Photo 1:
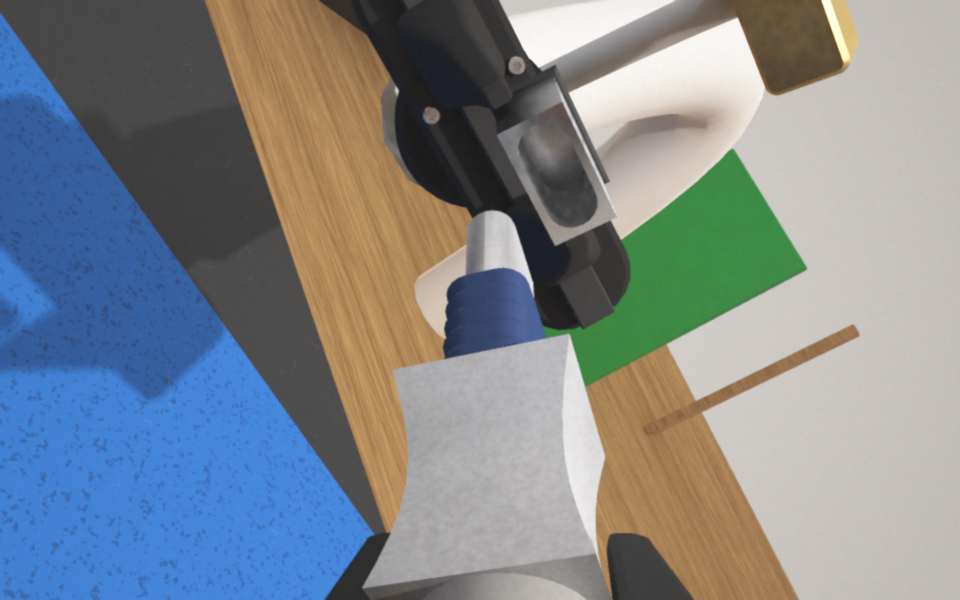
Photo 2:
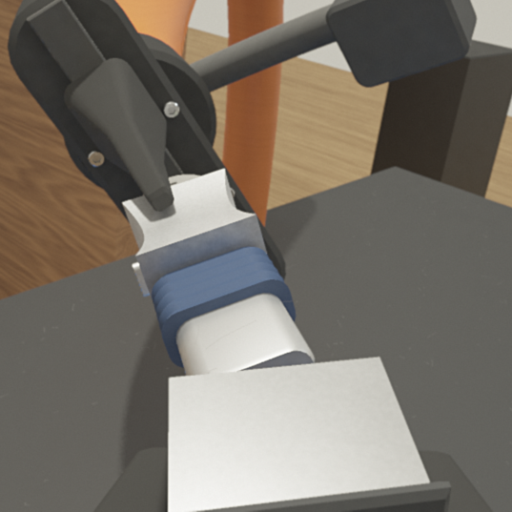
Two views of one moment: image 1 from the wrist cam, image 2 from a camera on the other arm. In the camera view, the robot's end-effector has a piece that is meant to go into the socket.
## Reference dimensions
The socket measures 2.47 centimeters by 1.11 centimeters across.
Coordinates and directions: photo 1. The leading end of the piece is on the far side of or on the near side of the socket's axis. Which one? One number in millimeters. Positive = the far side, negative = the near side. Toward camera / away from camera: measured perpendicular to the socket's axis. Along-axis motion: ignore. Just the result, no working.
5
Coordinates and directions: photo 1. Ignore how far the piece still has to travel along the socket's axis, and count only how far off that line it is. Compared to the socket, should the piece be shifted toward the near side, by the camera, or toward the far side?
Toward the near side, 5 mm.
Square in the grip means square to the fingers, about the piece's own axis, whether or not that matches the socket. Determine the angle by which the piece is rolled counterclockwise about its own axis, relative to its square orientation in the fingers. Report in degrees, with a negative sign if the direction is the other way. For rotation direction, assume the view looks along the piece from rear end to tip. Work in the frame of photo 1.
16
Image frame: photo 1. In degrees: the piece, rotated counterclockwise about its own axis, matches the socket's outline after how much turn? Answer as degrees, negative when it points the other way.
12
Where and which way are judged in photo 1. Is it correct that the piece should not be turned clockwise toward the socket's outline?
Yes
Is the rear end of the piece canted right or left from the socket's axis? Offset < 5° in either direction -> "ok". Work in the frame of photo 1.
ok
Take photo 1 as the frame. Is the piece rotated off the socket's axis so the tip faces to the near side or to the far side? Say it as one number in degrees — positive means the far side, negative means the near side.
-10
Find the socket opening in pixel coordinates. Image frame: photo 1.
(558, 177)
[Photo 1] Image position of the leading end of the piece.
(501, 256)
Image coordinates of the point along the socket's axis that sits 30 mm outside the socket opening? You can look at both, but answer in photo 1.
(573, 238)
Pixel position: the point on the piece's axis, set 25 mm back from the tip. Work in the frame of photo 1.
(503, 348)
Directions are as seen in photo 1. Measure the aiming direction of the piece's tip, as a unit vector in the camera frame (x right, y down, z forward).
[0.01, -0.64, 0.77]
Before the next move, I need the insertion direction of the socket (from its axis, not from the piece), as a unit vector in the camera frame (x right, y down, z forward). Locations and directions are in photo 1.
[0.00, -0.50, 0.87]
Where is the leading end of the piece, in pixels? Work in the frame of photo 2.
(257, 384)
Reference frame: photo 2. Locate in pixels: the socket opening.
(277, 409)
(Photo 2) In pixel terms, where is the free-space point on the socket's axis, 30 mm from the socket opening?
(254, 289)
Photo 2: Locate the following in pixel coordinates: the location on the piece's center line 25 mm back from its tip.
(226, 315)
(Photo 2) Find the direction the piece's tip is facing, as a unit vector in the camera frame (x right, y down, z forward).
[0.28, 0.37, -0.89]
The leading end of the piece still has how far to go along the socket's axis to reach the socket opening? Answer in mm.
22 mm
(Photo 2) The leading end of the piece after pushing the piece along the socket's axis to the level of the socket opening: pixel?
(272, 484)
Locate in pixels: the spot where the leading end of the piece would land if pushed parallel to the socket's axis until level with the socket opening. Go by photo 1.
(498, 210)
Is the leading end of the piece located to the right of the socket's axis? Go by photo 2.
No
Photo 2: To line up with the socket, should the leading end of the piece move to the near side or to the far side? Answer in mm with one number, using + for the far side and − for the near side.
-14
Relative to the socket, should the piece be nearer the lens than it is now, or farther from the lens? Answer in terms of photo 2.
Nearer
